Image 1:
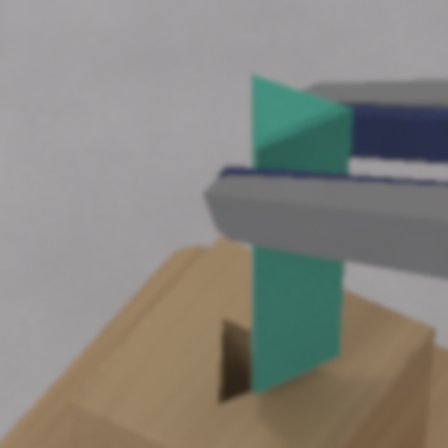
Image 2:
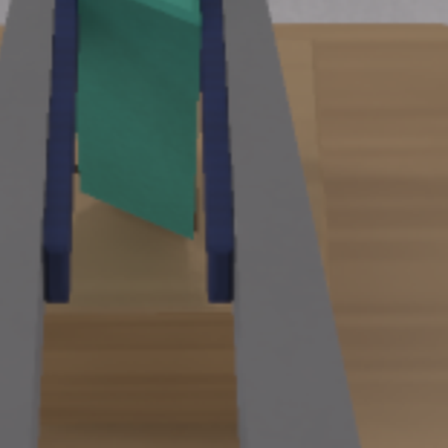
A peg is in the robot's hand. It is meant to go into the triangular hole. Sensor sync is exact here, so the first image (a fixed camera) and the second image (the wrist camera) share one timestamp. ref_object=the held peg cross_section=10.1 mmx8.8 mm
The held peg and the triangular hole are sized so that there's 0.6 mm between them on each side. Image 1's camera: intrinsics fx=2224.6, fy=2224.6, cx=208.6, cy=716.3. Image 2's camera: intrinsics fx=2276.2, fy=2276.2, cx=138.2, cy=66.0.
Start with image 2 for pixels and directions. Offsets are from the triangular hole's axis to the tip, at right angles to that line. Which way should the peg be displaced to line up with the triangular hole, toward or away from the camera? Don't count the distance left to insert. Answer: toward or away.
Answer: away
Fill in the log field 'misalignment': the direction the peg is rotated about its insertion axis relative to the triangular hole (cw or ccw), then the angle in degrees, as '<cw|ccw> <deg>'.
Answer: ccw 3
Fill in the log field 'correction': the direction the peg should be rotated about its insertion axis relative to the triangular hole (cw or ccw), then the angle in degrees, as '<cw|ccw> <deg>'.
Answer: cw 3
